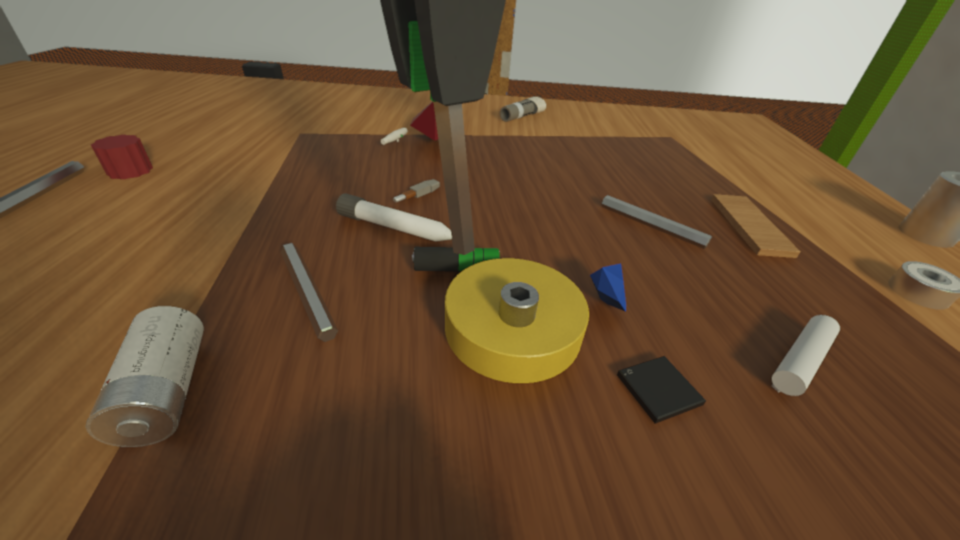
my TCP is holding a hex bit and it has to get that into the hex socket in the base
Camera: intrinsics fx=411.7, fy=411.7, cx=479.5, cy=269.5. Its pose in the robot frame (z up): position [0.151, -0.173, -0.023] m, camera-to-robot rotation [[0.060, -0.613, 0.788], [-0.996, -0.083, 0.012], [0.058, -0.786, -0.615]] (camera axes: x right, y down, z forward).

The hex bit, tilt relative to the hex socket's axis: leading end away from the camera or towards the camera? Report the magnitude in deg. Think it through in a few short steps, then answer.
If it were straight, the hex bit would be seen about 55° from end-on
It's seen about 52° from end-on
Its back end leans 55 - 52 = 3° towards the camera, so its leading end points away from the camera
Answer: away, 3°
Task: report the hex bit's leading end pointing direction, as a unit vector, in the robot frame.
[0.07, -0.12, -0.99]
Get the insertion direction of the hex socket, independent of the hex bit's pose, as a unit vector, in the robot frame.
[0.00, 0.00, -1.00]
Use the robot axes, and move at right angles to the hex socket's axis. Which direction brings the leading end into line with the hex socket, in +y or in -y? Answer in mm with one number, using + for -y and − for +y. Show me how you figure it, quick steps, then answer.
Move right ≈ 25.9 mm, along [-0.03, -1.00, 0.00]
Move away from the camera ≈ 6.7 mm, along [1.00, -0.03, 0.00]
y: 25.9 × -1.0 + 6.7 × -0.03 = -26.1 mm
Answer: 26.1
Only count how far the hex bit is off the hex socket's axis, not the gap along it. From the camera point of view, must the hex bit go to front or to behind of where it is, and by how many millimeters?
To behind, 6.7 mm
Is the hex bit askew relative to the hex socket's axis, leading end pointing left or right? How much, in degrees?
right, 7°
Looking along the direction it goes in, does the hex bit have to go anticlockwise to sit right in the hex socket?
No
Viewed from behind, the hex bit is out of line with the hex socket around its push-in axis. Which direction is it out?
Counterclockwise
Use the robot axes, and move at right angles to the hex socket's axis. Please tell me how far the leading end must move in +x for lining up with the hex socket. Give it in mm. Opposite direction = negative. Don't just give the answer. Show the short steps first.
Move right ≈ 25.9 mm, along [-0.03, -1.00, 0.00]
Move away from the camera ≈ 6.7 mm, along [1.00, -0.03, 0.00]
x: 25.9 × -0.03 + 6.7 × 1.0 = 5.9 mm
Answer: 5.9
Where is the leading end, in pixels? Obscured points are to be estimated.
(463, 248)
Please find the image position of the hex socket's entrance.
(520, 293)
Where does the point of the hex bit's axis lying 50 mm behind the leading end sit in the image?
(450, 127)
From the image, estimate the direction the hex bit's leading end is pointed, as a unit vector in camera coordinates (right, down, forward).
[0.06, 0.75, 0.66]
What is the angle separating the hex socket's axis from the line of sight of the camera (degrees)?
49°
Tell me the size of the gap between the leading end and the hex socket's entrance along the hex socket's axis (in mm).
26.5 mm
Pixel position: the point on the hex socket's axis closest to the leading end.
(527, 245)
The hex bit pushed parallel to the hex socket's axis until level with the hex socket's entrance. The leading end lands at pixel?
(461, 297)
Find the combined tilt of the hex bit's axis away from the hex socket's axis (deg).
8°
